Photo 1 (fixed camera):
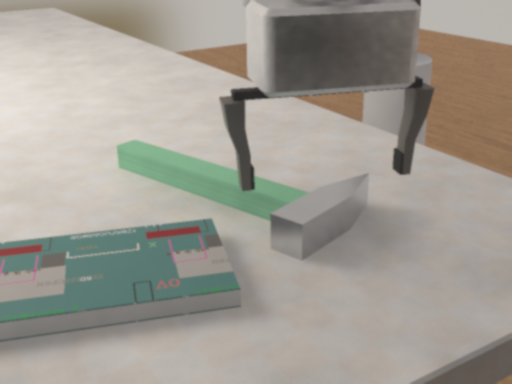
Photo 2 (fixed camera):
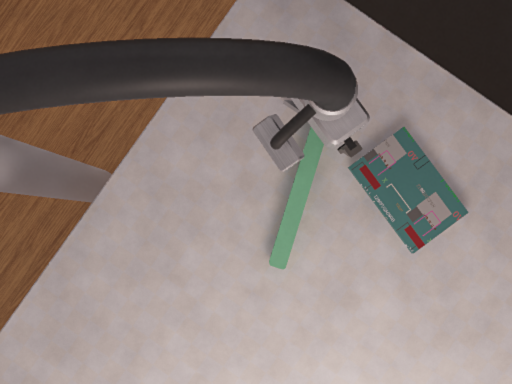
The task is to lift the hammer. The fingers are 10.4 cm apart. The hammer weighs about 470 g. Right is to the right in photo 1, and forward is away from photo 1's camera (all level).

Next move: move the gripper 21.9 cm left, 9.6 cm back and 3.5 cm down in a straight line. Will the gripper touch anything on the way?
Yes.
